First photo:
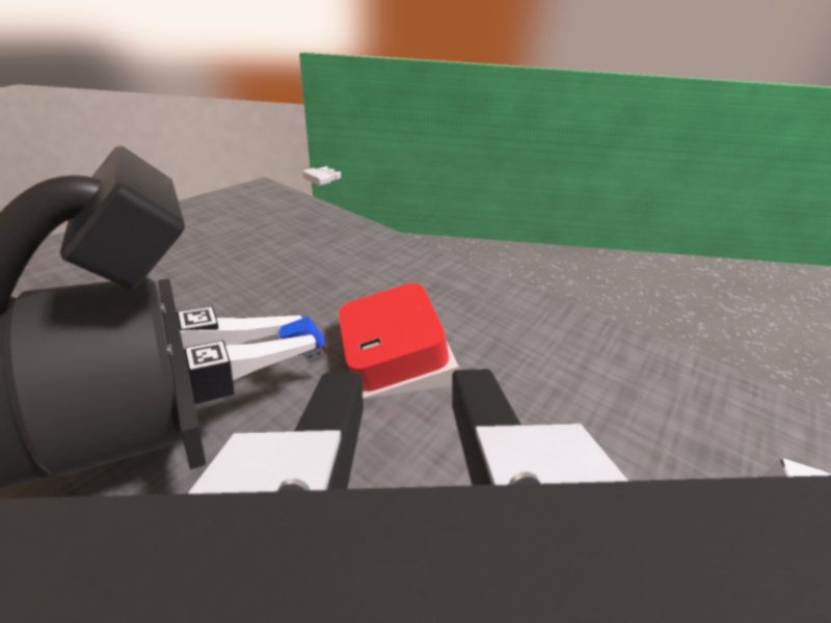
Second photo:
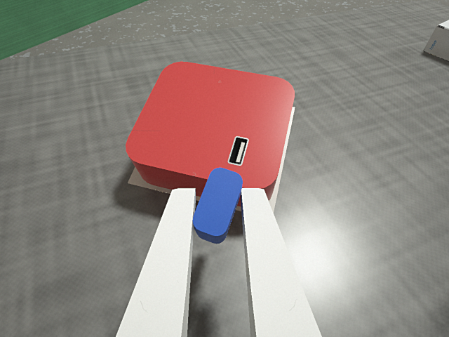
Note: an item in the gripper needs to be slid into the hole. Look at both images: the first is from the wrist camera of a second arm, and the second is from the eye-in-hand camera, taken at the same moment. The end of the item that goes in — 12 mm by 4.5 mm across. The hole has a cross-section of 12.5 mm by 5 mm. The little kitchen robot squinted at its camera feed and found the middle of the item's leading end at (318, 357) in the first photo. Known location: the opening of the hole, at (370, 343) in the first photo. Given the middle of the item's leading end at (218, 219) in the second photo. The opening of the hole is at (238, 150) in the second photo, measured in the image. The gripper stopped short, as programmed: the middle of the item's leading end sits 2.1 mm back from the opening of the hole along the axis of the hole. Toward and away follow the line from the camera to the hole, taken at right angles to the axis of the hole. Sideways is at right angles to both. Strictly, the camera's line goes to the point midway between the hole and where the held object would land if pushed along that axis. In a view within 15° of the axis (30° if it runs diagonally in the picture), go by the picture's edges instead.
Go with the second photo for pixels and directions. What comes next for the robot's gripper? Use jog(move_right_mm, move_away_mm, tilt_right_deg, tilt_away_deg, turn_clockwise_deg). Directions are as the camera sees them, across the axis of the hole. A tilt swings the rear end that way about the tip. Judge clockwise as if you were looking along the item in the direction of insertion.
jog(8.8, 29.5, -3, 8, -4)

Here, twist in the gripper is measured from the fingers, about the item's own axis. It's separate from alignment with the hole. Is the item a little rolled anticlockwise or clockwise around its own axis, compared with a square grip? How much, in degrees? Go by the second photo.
20 deg clockwise
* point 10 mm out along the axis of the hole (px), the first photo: (365, 331)
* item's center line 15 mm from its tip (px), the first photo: (306, 342)
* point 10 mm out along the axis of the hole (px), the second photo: (238, 136)
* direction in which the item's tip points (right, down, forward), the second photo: [-0.01, 0.34, 0.94]
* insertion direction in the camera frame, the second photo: [0.04, 0.48, 0.88]
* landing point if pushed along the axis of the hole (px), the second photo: (218, 221)
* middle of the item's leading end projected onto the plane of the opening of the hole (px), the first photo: (320, 360)
